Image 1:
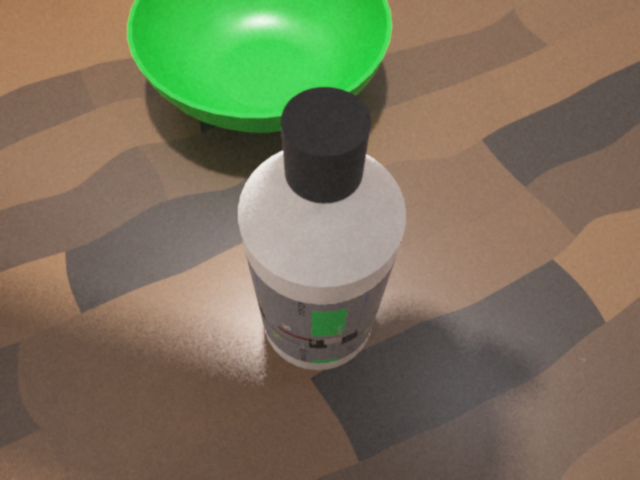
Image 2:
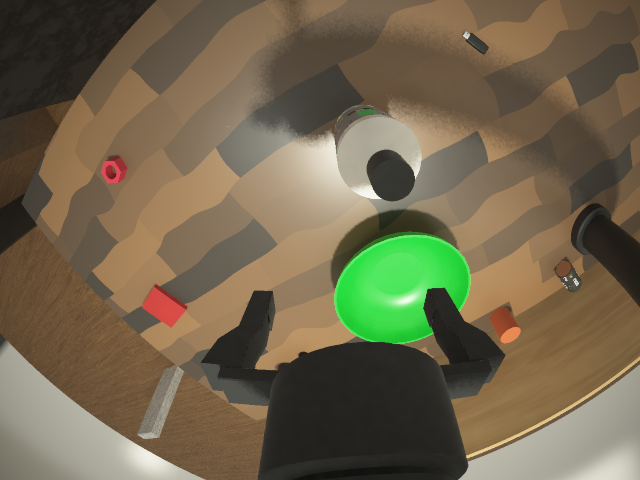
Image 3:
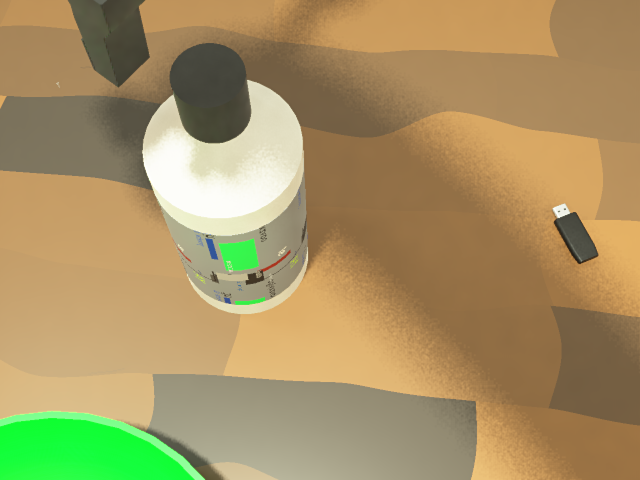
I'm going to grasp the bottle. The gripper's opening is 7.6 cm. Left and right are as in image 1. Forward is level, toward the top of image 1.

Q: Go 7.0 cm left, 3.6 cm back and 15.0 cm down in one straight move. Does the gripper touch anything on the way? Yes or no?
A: Yes
